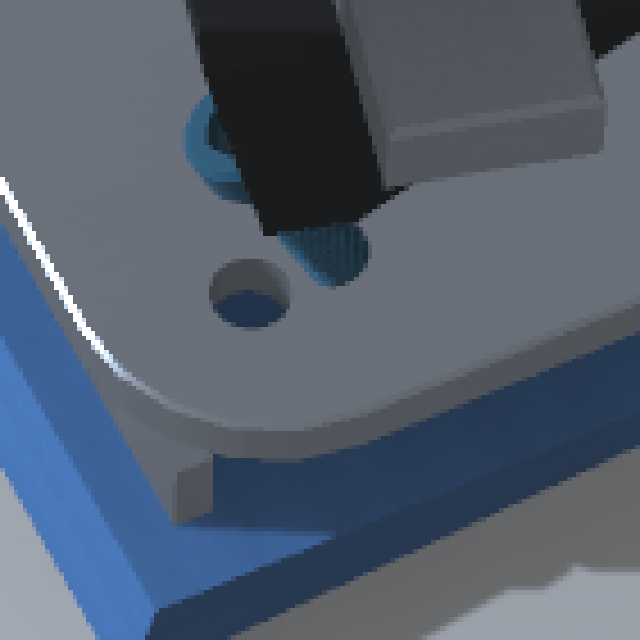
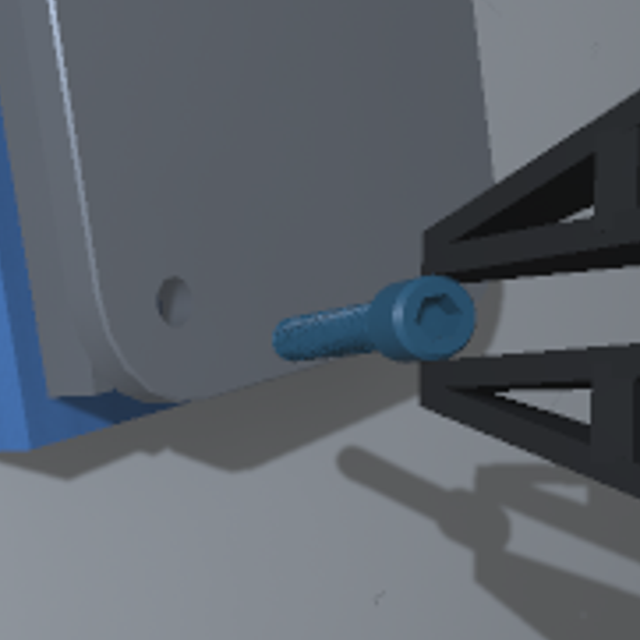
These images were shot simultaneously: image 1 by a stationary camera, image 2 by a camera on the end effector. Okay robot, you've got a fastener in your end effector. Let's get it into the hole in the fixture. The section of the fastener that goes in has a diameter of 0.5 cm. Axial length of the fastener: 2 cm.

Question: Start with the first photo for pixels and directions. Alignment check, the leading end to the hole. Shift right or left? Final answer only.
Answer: Left
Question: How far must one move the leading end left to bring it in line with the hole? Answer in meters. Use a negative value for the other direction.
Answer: +0.0060
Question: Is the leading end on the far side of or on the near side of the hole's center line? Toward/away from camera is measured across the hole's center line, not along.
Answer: Near side
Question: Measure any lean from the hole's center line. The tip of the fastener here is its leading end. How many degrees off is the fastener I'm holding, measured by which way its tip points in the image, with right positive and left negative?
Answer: 22°
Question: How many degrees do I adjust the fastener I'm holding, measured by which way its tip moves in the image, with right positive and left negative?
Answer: -22°
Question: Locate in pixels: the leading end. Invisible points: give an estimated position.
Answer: (338, 257)
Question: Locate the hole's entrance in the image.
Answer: (250, 293)
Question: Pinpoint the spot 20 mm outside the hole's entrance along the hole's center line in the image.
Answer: (258, 137)
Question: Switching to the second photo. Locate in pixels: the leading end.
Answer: (292, 339)
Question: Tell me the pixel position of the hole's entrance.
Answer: (175, 302)
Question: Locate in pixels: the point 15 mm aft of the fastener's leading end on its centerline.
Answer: (394, 323)
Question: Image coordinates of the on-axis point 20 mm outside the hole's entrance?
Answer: (350, 277)
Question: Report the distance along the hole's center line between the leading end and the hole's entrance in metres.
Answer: 0.0110 m
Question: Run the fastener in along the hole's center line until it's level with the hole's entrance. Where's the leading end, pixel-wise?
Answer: (202, 348)
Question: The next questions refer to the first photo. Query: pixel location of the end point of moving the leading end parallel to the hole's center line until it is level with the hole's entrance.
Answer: (333, 341)
